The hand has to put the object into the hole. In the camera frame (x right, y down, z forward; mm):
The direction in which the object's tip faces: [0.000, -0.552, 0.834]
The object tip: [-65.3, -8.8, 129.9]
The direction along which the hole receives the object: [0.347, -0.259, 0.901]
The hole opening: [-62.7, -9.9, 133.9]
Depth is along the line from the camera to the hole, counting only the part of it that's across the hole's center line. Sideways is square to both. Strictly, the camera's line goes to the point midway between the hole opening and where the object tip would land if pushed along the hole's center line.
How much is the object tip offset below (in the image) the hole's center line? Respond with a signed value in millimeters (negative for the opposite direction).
-0.3
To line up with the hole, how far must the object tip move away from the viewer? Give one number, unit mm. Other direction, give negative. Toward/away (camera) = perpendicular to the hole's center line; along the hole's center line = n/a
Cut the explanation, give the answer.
-0.9
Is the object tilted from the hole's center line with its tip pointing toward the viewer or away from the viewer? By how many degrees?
Away, 15.3°
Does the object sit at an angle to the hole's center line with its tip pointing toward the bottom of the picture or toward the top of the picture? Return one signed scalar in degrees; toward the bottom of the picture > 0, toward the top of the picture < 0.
-22.0
